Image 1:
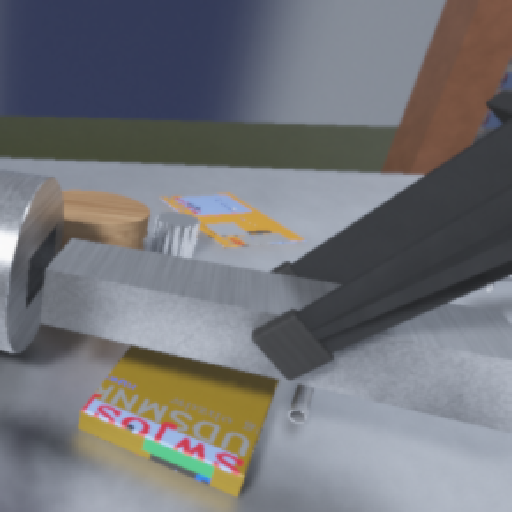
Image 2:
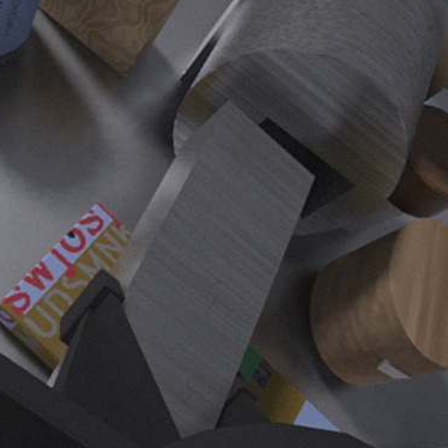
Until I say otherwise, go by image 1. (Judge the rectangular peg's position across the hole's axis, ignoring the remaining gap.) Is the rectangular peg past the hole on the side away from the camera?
No

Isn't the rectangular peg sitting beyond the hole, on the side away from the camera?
No

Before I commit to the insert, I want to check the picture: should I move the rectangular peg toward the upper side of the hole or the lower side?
Move it toward the upper side in the picture.

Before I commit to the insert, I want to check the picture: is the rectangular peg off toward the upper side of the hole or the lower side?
It's off toward the lower side in the picture.
